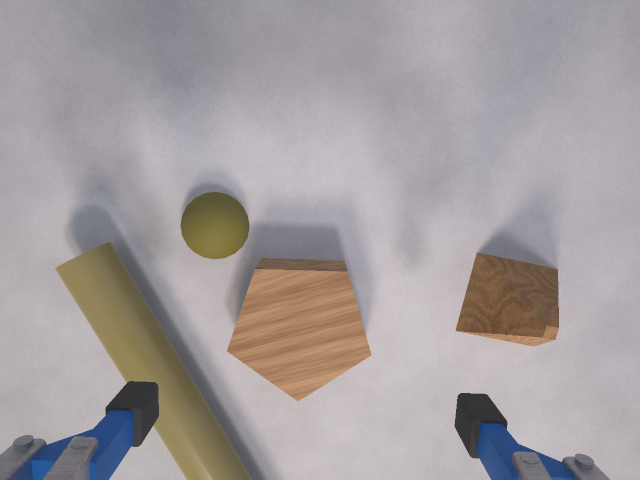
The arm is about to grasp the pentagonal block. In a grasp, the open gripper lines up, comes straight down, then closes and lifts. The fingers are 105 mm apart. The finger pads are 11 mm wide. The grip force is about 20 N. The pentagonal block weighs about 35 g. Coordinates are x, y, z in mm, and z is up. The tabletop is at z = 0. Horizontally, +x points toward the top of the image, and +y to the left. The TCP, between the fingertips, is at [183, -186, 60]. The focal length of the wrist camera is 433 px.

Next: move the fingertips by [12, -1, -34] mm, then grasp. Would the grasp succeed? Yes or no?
No
